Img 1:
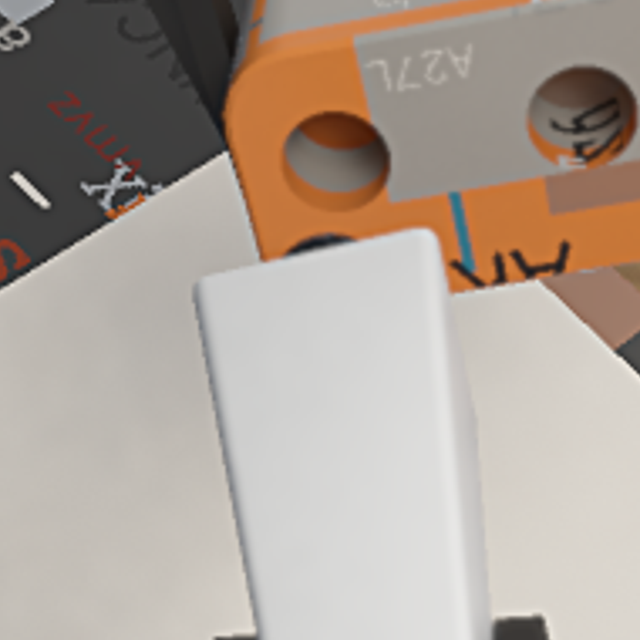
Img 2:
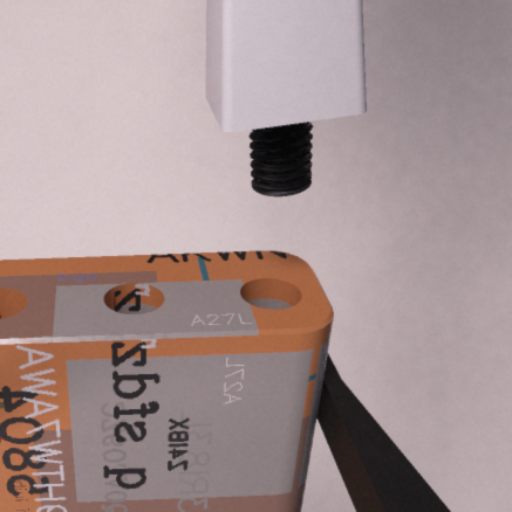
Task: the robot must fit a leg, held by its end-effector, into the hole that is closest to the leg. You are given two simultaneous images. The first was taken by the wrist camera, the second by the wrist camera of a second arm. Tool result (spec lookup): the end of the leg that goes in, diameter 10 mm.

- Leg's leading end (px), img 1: x=328, y=279
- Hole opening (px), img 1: x=335, y=162
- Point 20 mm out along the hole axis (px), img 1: x=326, y=263
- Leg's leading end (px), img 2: x=281, y=185
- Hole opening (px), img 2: x=270, y=293
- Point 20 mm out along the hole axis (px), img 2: x=282, y=187
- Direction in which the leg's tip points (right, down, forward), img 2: [0.13, 0.83, 0.54]
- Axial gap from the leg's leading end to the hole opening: 19.6 mm
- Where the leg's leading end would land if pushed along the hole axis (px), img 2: x=270, y=288
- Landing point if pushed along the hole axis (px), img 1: x=337, y=179
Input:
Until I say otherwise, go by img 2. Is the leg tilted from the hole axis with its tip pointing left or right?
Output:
Right
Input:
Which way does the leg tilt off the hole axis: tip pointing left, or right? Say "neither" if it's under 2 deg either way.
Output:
Right
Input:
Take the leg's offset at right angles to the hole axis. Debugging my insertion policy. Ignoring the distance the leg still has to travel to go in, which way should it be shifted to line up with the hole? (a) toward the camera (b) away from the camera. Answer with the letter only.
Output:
a
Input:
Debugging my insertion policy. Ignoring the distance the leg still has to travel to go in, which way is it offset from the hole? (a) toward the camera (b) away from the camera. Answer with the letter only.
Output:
b
